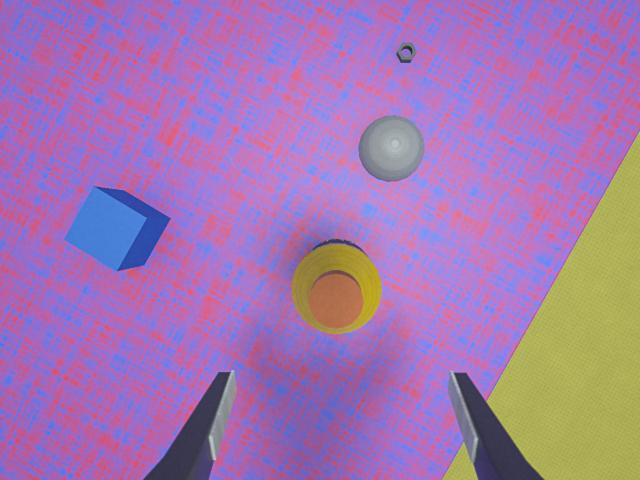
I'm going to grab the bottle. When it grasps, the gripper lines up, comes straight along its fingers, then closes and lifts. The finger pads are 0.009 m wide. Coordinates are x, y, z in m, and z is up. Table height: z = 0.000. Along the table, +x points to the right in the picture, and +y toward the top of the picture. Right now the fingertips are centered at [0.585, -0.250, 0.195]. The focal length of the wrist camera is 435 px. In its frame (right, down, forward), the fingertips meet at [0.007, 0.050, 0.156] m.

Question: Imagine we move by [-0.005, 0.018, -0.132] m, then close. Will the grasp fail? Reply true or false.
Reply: false

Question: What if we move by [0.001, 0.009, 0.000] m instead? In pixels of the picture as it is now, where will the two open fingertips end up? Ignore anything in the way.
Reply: [239, 355] and [453, 355]

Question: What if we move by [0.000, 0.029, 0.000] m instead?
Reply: [234, 299] and [449, 298]
